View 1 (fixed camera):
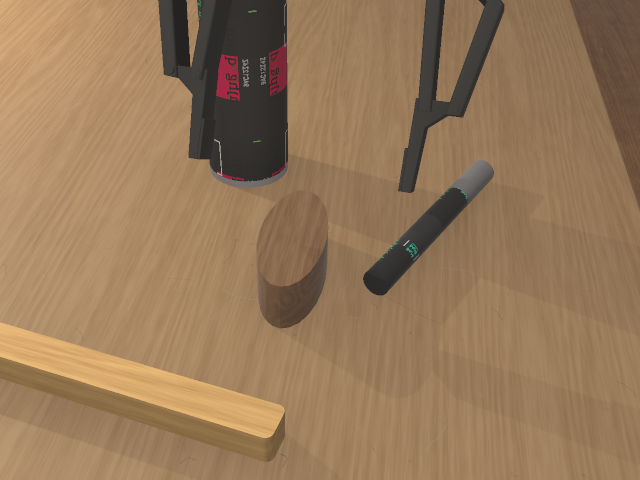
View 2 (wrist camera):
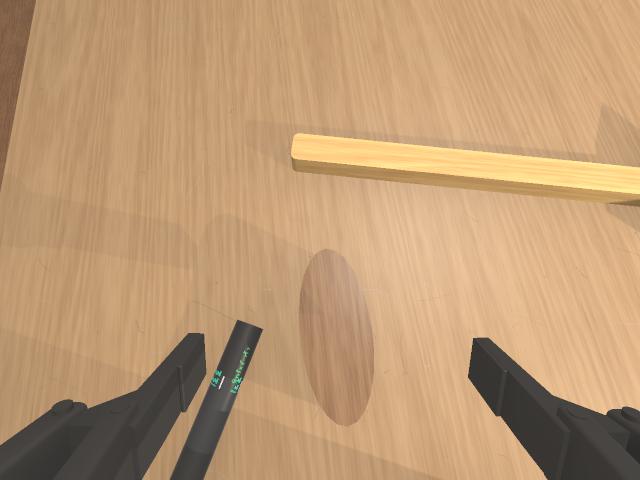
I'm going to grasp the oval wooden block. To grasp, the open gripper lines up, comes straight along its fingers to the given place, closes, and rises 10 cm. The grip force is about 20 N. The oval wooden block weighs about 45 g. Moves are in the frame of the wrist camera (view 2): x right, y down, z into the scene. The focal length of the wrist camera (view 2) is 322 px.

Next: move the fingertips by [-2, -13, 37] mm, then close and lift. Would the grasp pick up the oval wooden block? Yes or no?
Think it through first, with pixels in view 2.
Open fingertips: [226, 303] and [433, 307]
Their height above the table: 30 mm
Way in: clear.
The fingers overlap it by 4 mm from their tips.
Width at the pads: 37 mm
Once gripped, the pads press on it about 5° from head-on.
Weight: about 45 g
Center of mass: [334, 331]
The pads can hold that.
Answer: Yes

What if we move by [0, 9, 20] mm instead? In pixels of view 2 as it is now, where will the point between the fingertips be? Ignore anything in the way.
[336, 359]

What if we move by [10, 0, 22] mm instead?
[357, 338]

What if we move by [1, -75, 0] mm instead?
[340, 172]

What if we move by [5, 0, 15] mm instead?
[348, 343]
